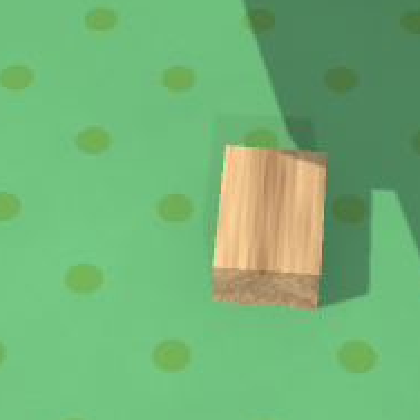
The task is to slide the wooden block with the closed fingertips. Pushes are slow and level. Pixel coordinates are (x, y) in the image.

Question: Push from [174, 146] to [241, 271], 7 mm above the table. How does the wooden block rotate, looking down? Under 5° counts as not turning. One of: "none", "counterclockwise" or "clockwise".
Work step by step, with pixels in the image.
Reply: In the image, it goes mostly down.
The center of mass is at [270, 225].
The push's line passes left of the center of mass.
Pushing down, left of the center of mass, turns it counterclockwise.
Answer: counterclockwise
